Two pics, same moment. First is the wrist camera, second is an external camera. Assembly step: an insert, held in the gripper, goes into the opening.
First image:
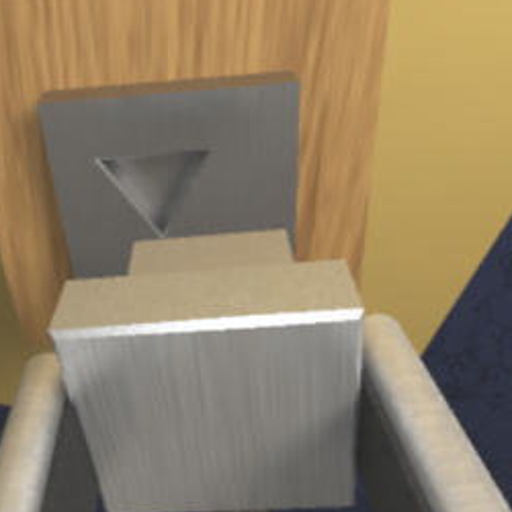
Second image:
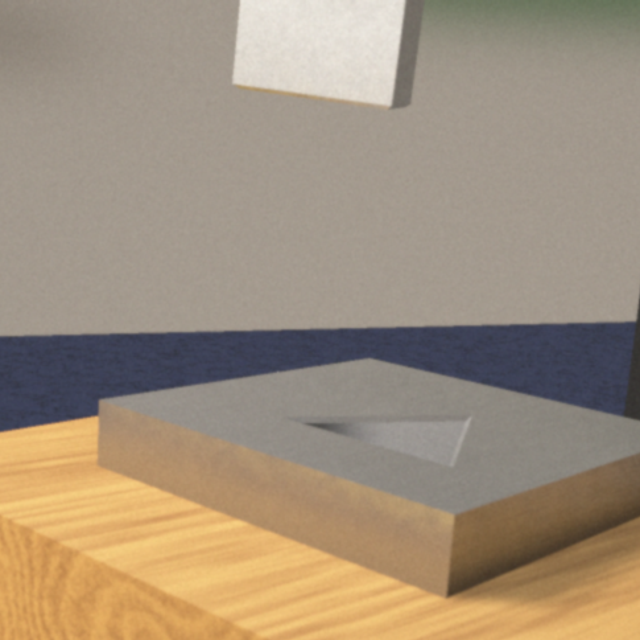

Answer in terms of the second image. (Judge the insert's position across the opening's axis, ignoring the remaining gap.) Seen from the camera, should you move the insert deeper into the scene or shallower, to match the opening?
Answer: Shallower
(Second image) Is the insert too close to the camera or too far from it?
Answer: Too far
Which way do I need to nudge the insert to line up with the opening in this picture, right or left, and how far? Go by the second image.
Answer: Right, 15.0 mm
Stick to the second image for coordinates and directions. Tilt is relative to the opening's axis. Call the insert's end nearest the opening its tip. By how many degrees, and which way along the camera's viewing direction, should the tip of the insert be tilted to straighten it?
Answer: 3° toward the camera
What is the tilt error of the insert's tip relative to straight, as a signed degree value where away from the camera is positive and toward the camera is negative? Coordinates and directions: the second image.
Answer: +3°
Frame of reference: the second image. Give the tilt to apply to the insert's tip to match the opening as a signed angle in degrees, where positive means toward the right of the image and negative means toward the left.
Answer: +3°
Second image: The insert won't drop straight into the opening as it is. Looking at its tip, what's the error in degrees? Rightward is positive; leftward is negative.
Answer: -3°
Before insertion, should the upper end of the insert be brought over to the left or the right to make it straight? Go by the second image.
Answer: left
